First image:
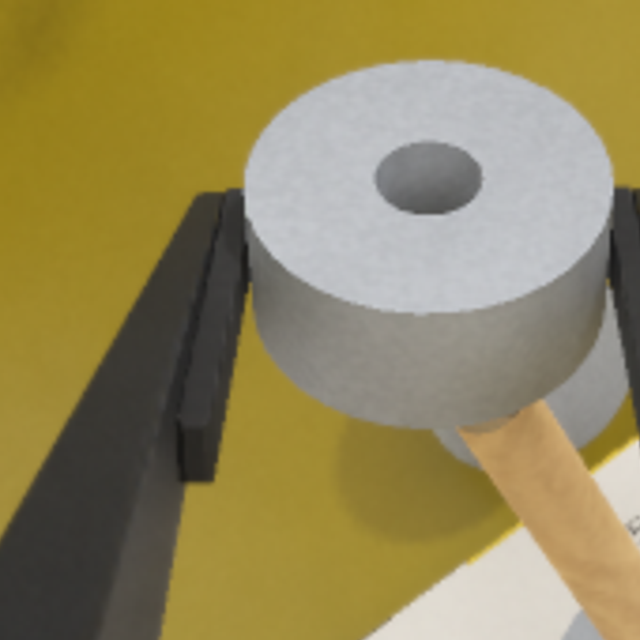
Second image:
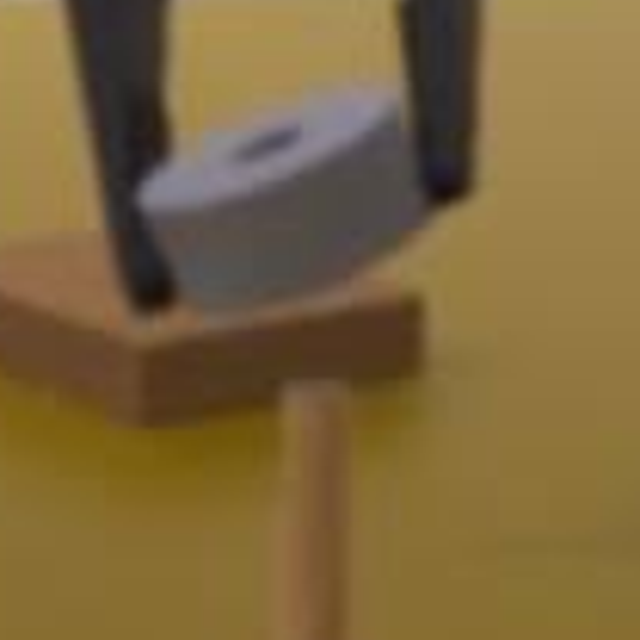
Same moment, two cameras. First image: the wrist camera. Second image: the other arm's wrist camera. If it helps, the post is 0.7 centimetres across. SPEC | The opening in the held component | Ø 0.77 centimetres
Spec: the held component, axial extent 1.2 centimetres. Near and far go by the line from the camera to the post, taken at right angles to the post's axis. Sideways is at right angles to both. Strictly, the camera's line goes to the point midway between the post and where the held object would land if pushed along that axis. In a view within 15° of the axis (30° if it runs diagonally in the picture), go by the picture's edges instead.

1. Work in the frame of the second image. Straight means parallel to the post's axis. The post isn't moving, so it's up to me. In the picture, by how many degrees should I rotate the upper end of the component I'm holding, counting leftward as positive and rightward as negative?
-23.0°
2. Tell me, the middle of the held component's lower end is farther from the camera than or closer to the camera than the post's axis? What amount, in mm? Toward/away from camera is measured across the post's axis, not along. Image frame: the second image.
0.2 mm farther
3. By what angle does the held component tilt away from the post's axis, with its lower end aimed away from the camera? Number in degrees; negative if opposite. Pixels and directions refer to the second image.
3.8
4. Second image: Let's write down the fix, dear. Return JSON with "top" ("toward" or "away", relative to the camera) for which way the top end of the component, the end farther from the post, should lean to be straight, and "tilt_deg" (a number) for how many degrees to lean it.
{"top": "away", "tilt_deg": 3.8}
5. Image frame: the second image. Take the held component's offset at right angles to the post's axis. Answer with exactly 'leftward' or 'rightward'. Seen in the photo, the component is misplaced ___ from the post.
leftward
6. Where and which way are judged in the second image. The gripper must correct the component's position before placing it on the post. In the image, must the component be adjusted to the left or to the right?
To the right
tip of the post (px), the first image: (487, 395)
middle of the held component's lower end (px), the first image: (429, 293)
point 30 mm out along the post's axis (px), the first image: (328, 157)
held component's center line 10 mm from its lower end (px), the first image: (428, 194)
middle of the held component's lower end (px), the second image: (313, 254)
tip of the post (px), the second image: (319, 390)
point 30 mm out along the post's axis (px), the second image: (323, 85)
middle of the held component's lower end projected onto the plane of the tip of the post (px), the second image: (311, 390)
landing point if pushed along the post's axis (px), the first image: (496, 393)
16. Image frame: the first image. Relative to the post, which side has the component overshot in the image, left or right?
Right
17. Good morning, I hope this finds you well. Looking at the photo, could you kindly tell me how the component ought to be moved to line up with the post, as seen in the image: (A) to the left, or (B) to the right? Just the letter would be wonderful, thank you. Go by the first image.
A
